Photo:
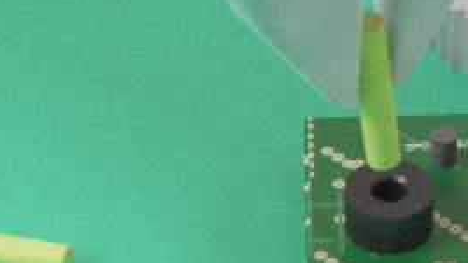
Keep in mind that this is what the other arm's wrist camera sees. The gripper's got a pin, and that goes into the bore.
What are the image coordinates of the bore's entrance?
(389, 188)
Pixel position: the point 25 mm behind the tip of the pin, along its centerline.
(367, 35)
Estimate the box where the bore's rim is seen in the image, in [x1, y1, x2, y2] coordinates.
[371, 176, 407, 200]
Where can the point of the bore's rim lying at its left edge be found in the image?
(371, 187)
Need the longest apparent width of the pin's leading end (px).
34 px
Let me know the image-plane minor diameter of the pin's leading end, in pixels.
24 px
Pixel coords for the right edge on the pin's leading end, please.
(400, 156)
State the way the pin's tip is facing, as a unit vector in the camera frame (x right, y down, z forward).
[0.11, 0.71, 0.70]
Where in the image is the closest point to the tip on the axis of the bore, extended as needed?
(390, 139)
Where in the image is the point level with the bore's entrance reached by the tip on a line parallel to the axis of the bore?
(383, 206)
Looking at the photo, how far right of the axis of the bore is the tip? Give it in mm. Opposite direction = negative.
-0.9
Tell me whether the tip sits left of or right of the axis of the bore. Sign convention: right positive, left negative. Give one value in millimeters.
-0.9
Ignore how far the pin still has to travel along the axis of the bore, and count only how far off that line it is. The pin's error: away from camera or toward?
Toward the camera.
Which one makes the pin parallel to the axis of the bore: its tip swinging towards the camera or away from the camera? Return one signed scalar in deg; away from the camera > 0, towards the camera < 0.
-5
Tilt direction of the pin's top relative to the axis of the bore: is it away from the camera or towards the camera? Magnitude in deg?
Towards, 5°
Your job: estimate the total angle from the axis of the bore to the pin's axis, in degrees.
8°
